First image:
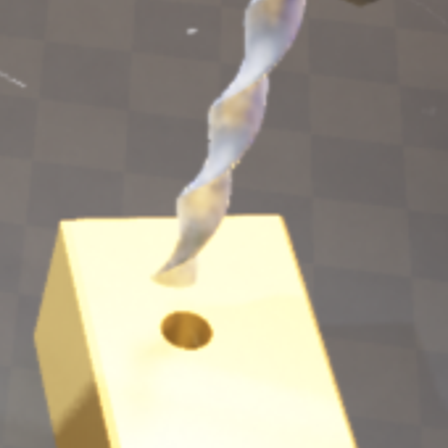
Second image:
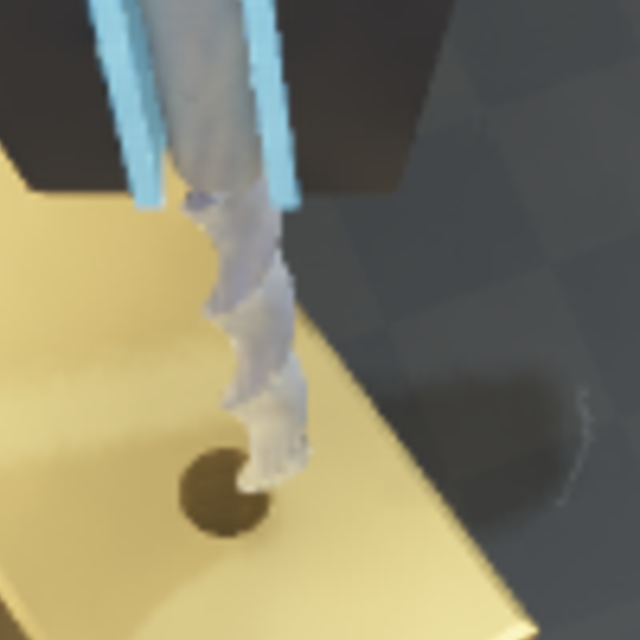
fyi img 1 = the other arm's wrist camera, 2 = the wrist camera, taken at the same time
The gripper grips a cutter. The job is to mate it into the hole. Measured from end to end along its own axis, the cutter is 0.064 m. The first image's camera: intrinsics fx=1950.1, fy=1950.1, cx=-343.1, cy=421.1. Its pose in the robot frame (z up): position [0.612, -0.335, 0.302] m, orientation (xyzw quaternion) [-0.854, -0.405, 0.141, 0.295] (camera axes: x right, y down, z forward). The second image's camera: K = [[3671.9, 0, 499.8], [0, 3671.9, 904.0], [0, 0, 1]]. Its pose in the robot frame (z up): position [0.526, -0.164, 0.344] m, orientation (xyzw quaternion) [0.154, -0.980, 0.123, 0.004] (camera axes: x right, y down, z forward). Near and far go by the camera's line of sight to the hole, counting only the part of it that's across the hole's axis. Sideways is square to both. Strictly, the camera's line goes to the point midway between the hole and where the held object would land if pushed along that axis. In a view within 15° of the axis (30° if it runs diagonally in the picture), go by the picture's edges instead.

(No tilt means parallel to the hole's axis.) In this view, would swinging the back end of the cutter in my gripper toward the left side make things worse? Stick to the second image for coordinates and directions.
Yes
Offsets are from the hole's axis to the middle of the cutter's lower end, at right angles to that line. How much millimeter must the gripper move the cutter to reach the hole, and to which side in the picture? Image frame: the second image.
2.5 mm to the left
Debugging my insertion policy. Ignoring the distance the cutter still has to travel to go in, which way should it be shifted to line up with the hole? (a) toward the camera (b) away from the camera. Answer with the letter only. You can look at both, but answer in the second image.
b
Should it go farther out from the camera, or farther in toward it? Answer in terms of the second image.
Farther out from the camera, 0.6 mm.
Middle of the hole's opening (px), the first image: (186, 330)
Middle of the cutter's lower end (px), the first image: (173, 279)
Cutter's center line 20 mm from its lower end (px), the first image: (234, 119)
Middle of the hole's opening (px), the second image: (225, 492)
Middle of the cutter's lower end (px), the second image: (274, 466)
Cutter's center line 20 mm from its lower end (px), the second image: (247, 304)
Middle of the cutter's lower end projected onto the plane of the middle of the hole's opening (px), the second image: (275, 501)
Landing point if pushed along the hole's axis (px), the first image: (162, 315)
